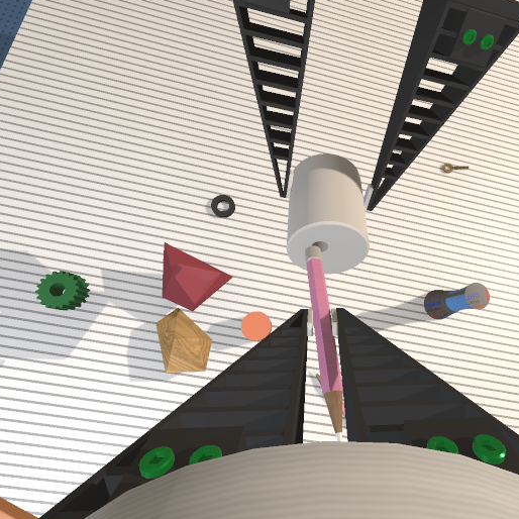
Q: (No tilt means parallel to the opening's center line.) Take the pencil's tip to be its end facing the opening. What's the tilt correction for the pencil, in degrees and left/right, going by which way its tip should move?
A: 6° right

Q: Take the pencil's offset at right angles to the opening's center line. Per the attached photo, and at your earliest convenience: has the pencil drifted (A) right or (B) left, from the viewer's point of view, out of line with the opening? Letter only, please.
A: B

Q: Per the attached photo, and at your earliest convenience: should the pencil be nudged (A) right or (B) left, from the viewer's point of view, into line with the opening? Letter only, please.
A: A

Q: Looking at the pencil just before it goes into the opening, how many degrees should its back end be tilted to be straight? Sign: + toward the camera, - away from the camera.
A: -4°

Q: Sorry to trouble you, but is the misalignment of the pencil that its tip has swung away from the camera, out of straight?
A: Yes

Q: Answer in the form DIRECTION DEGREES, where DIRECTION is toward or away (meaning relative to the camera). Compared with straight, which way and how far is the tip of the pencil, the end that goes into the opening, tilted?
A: away 4
